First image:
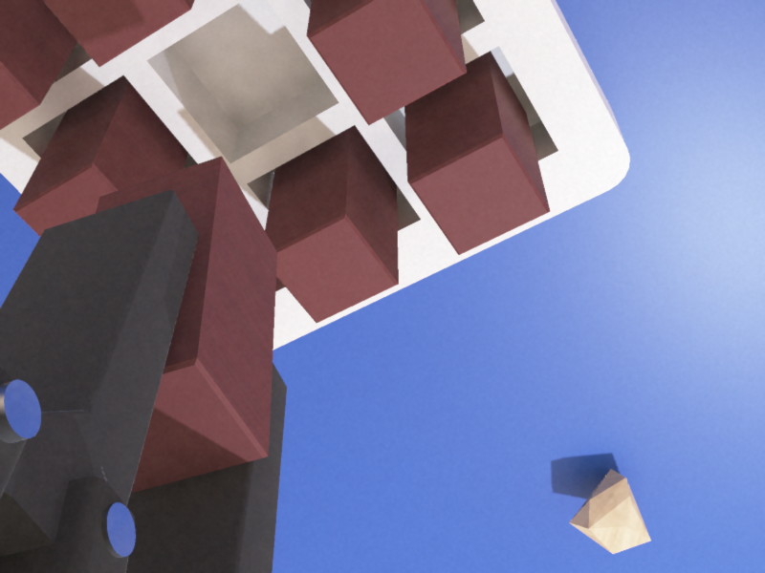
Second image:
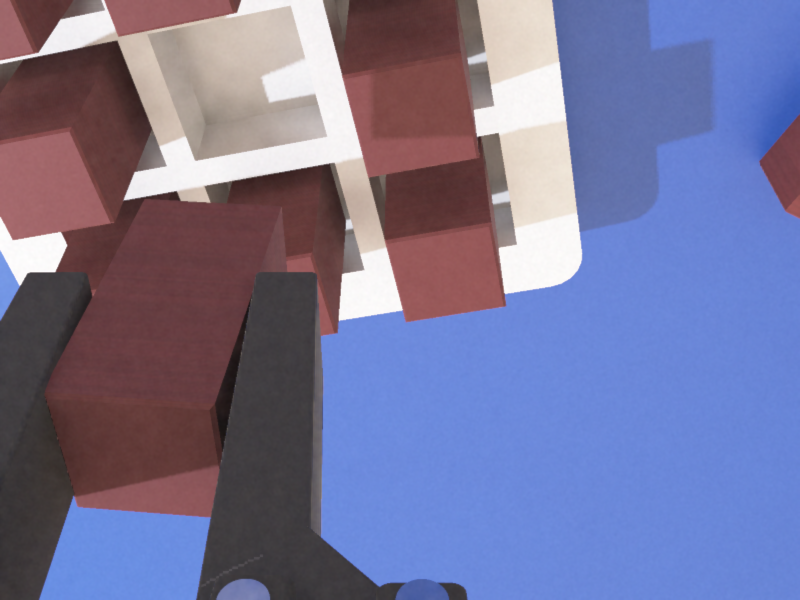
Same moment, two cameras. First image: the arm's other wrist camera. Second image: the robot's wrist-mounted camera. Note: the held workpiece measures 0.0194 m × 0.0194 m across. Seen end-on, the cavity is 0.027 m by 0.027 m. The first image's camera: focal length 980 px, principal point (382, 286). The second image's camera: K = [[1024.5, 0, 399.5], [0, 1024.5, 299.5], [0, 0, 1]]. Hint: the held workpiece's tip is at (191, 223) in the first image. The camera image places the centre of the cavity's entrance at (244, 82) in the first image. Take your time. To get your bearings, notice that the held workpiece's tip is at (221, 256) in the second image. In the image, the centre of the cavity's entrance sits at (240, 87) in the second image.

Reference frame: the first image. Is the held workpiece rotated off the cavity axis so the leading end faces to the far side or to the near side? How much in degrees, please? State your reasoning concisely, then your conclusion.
Leading end at (191, 223)
30 mm back along its center line: (169, 371)
If it were straight, that would be at (154, 357)
The difference has a component of 11.4 px to the far side
At about 5.75 px/mm, that's 11.4 / 5.75 = 2.0 mm
Its back end leans asin(2.0 / 30) = 4° that way, so its leading end points to the near side
So: Near side, 4°
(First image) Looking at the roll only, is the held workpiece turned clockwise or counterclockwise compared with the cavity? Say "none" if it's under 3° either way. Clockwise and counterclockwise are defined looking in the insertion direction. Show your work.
Across its leading end, its midline runs from (136, 240) to (247, 205)
Matched to the cavity, that would run from (144, 249) to (241, 196)
So it's rolled about 12° clockwise
So: Clockwise
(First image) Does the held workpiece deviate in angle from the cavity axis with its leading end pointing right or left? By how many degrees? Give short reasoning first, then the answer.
Leading end at (191, 223)
30 mm back along its center line: (169, 371)
If it were straight, that would be at (154, 357)
The difference has a component of 17.9 px right
At about 8.07 px/mm, that's 17.9 / 8.07 = 2.2 mm
Its back end leans asin(2.2 / 30) = 4° that way, so its leading end points left
So: Left, 4°
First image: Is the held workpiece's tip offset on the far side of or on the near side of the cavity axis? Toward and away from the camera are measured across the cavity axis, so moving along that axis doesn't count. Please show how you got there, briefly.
The first image: leading end at (191, 223), cavity at (244, 82)
The second image: leading end at (221, 256), cavity at (240, 87)
Let g be the gap along the axis, d the offset away from the first image's camera, and s the offset to the right in the first image
s ≈ -2.5 mm
In the first image it looks 22.2 mm out along the axis: 0.45 g + 0.89 d + 0.01 s = 22.2
In the second image it looks 24.1 mm out along the axis: 0.46 g - 0.29 d + 0.84 s = 24.1
Solving: g = 55.1 mm, d = -2.9 mm
So: Near side
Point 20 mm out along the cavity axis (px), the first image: (231, 131)
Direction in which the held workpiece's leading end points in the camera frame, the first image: [-0.05, -0.68, 0.73]
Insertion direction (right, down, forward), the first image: [0.00, -0.61, 0.79]
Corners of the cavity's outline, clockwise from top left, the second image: (147, 34), (290, 5), (327, 136), (194, 161)
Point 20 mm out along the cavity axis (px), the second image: (226, 139)
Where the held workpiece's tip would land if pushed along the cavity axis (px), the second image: (261, 87)
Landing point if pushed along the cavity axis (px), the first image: (235, 64)
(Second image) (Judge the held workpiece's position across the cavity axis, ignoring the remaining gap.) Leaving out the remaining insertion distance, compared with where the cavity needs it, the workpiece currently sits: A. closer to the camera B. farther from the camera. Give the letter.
A
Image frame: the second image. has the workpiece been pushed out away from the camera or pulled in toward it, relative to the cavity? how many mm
pulled in toward the camera, 1.3 mm
